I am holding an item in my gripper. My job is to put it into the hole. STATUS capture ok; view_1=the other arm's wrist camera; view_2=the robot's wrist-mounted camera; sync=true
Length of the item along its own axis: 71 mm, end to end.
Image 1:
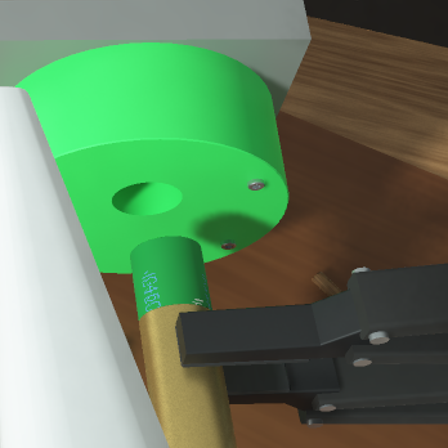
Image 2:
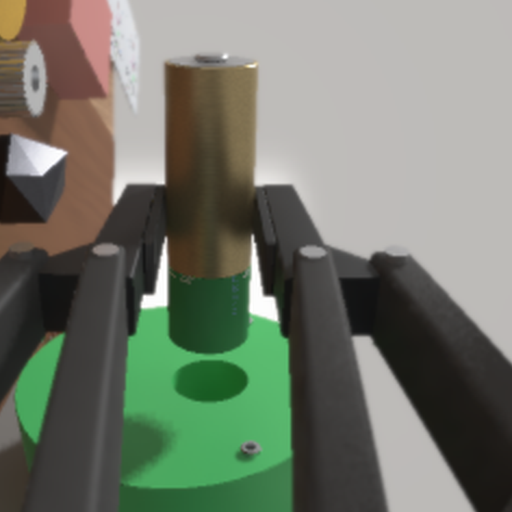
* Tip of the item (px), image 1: (165, 251)
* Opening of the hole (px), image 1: (146, 199)
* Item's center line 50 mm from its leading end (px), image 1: (191, 416)
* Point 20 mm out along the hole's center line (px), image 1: (152, 258)
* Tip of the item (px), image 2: (208, 332)
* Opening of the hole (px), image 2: (209, 379)
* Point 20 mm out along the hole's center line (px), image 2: (208, 318)
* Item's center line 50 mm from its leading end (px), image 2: (210, 147)
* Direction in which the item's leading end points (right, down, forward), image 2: [0.00, 0.95, 0.30]
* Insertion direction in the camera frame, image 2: [0.03, 0.97, 0.26]
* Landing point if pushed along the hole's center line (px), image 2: (209, 388)
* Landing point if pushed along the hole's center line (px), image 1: (159, 199)
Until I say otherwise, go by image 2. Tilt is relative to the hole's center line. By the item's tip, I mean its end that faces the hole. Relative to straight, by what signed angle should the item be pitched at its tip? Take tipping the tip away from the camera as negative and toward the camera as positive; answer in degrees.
+3°
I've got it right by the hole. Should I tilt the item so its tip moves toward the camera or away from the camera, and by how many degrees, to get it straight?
Tip toward the camera, 3°
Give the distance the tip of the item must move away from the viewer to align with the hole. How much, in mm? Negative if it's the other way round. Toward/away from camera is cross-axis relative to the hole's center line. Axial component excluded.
4.0
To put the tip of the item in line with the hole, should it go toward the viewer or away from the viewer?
Away
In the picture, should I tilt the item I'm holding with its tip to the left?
No
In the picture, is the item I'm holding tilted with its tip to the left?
Yes
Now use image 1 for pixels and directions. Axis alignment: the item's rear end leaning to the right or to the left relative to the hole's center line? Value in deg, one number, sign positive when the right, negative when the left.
3
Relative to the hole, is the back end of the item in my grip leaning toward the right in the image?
Yes
